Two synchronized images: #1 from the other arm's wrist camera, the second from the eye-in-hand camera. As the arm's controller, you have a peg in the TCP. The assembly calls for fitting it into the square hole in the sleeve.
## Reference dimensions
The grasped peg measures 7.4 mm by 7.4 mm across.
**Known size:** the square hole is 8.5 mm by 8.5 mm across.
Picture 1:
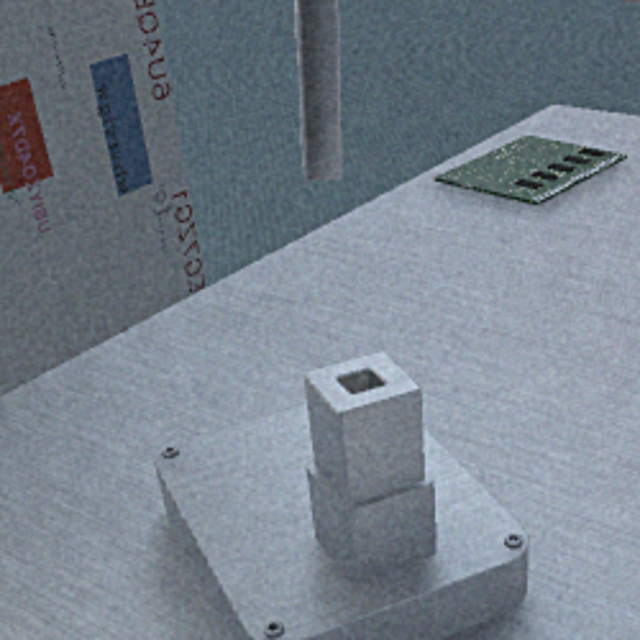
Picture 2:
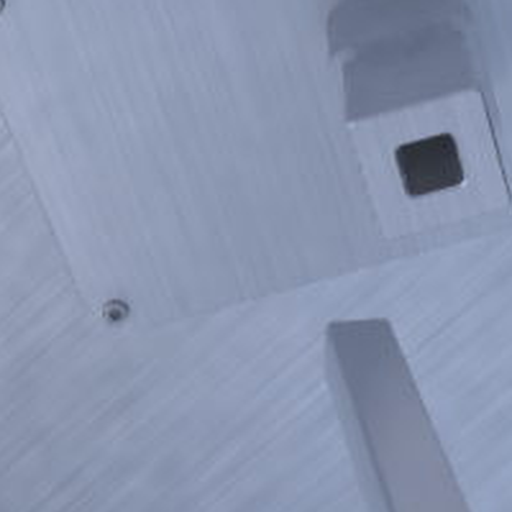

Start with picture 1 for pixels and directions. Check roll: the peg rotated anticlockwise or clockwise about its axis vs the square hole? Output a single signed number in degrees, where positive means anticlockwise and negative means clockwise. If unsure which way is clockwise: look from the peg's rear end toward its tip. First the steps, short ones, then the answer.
Across its tip, its midline runs from [305, 173] to [338, 172]
Matched to the square hole, that would run from [307, 176] to [337, 170]
So it's rolled about 18° clockwise
Final answer: -18
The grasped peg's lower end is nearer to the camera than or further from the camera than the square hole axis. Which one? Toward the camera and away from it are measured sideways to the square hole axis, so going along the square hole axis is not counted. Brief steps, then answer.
Picture 1: tip at [322, 173], square hole at [361, 380]
Picture 2: tip at [356, 346], square hole at [430, 166]
Let g be the gap along the axis, d the offset away from picture 1's camera, and s the offset to the right in picture 1
s ≈ -4.3 mm
In picture 1 it looks 41.7 mm out along the axis: 0.87 g + 0.49 d + 0.01 s = 41.7
In picture 2 it looks -12.6 mm across the axis (right is positive): -0.95 d + 0.3 s = -12.6
Solving: g = 41.3 mm, d = 11.9 mm
Final answer: Further
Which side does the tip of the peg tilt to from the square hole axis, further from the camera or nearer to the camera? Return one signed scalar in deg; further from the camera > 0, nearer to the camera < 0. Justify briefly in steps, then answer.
If it were straight, the peg would be seen about 72° from end-on
It's seen about 64° from end-on
Its rear end leans 72 - 64 = 8° nearer to the camera, so its tip points further from the camera
Final answer: 8
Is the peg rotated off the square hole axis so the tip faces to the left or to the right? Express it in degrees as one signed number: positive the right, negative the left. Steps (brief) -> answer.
Tip at [322, 173]
30 mm back along its center line: [316, 14]
If it were straight, that would be at [306, 8]
The difference has a component of 10.0 px to the right
At about 5.54 px/mm, that's 10.0 / 5.54 = 1.8 mm
Its rear end leans asin(1.8 / 30) = 3° that way, so its tip points to the left
Final answer: -3
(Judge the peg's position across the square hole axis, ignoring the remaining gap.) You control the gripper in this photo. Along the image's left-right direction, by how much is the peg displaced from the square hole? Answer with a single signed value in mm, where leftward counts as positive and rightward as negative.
+4.3 mm
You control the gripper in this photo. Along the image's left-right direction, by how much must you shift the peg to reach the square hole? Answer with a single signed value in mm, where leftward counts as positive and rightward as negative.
-4.3 mm
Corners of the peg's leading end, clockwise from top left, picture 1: [304, 166], [337, 164], [340, 180], [307, 181]
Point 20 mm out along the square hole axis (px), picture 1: [354, 294]
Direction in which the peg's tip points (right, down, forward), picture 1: [-0.03, 0.71, 0.70]
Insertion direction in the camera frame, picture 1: [0.04, 0.80, 0.60]
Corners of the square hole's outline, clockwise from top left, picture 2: [394, 148], [452, 132], [466, 184], [410, 199]
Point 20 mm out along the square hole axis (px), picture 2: [444, 233]
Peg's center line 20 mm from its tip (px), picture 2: [392, 444]
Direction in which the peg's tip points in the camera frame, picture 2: [-0.26, -0.31, 0.92]
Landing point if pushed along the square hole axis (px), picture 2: [345, 187]
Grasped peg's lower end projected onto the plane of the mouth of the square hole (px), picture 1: [339, 356]
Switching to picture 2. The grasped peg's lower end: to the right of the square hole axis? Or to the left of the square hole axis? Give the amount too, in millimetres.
Left, 12.5 mm
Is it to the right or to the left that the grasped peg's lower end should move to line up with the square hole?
Right
